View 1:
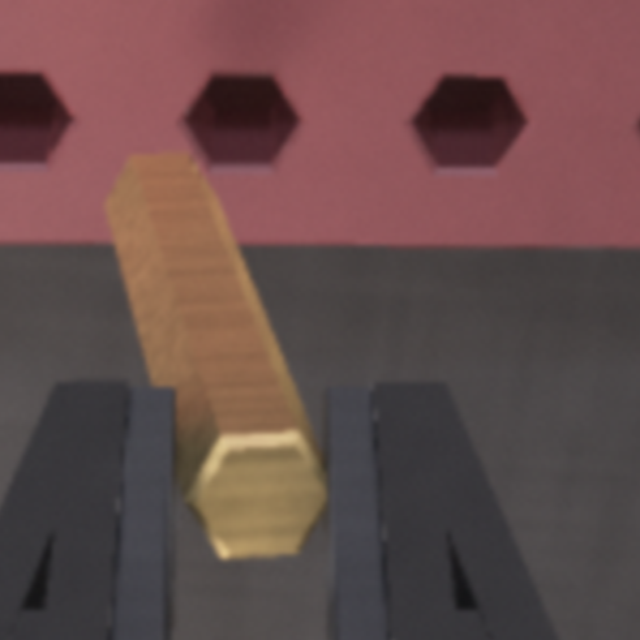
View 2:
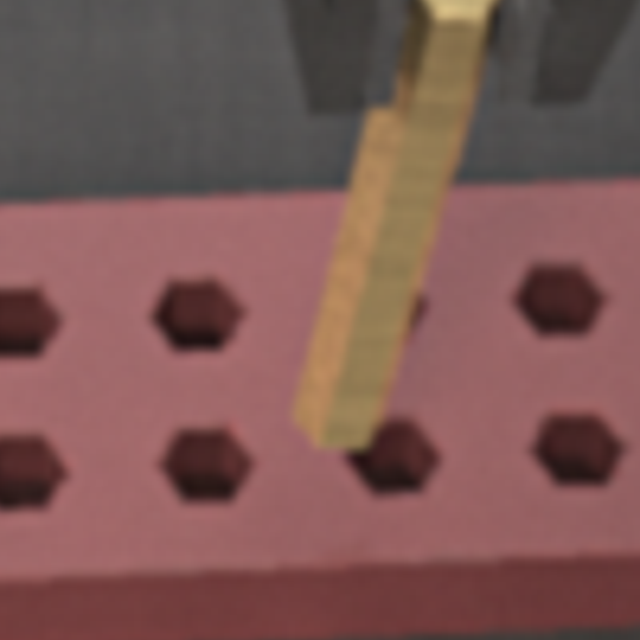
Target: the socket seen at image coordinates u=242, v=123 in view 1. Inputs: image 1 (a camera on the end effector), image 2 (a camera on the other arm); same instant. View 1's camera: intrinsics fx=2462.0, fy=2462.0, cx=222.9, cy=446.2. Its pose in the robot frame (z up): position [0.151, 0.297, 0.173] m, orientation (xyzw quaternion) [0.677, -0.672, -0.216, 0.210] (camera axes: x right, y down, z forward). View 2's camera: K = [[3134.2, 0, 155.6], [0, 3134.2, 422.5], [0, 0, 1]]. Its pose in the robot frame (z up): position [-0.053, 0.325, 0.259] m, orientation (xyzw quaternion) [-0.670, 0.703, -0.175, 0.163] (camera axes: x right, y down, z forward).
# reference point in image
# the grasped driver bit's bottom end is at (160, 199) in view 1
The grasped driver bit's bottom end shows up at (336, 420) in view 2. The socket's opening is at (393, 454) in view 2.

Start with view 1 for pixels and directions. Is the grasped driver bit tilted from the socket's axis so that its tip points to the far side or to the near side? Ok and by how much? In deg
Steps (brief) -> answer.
If it were straight, the grasped driver bit would be seen about 29° from end-on
It's seen about 18° from end-on
Its tail end leans 29 - 18 = 11° to the near side, so its tip points to the far side
Final answer: Far side, 11 degrees
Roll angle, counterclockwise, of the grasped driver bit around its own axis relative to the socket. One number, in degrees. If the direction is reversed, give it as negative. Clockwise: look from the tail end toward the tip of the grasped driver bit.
0
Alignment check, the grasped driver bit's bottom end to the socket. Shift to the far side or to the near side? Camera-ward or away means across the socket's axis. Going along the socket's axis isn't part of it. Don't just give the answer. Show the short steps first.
View 1: tip at (160, 199), socket at (242, 123)
View 2: tip at (336, 420), socket at (393, 454)
Let g be the gap along the axis, d the offset away from view 1's camera, and s the offset to the right in view 1
s ≈ -5.5 mm
In view 1 it looks 5.2 mm out along the axis: 0.46 g + 0.89 d + 0.03 s = 5.2
In view 2 it looks 2.1 mm out along the axis: 0.46 g - 0.87 d + 0.17 s = 2.1
Solving: g = 9.1 mm, d = 1.3 mm
Final answer: Near side
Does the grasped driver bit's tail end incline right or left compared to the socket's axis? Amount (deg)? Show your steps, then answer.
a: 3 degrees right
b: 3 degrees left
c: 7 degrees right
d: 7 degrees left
Tip at (160, 199)
30 mm back along its center line: (213, 357)
If it were straight, that would be at (144, 451)
The difference has a component of 66.2 px right
At about 17.27 px/mm, that's 66.2 / 17.27 = 3.8 mm
Its tail end leans asin(3.8 / 30) = 7° that way, so its tip points left
Final answer: c
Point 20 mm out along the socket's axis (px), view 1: (240, 268)
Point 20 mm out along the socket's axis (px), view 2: (411, 343)
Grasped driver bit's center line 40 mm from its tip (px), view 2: (429, 81)
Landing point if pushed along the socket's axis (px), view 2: (330, 469)
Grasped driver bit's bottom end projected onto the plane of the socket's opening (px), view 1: (164, 137)
